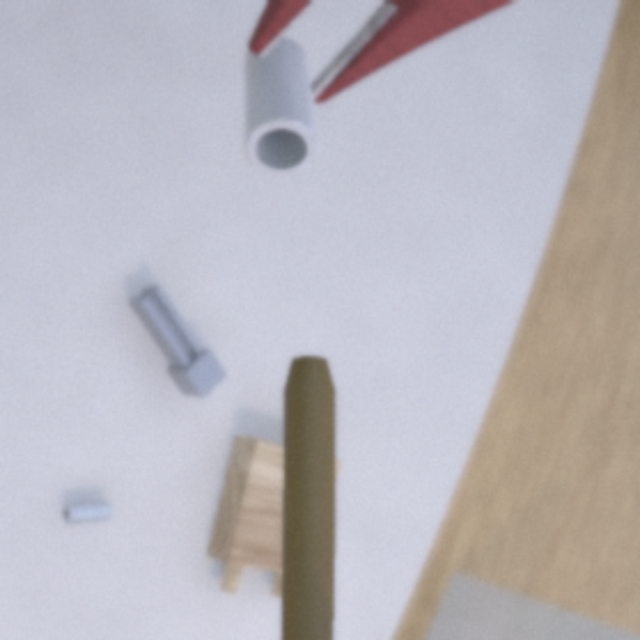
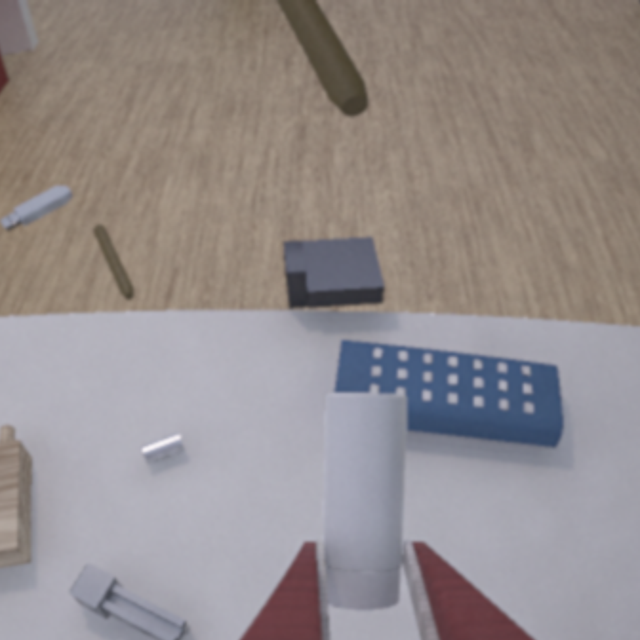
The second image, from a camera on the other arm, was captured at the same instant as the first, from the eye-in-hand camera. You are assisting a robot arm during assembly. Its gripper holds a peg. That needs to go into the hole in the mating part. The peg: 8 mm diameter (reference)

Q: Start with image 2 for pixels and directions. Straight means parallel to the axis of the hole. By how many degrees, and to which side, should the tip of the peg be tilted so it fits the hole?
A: 18.8° to the left
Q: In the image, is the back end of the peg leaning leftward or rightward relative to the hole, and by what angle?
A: Leftward, 18.8°
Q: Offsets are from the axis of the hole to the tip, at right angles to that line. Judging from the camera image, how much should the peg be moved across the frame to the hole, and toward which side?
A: 1.7 mm toward the right
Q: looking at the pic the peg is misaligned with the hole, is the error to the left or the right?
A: to the left
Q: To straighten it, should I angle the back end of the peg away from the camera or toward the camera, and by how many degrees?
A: Toward the camera, 17.6 degrees
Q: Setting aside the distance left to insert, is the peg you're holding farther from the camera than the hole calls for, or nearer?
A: Nearer
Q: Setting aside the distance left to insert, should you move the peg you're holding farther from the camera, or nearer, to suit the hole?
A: Farther
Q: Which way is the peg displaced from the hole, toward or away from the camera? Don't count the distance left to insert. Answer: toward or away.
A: toward
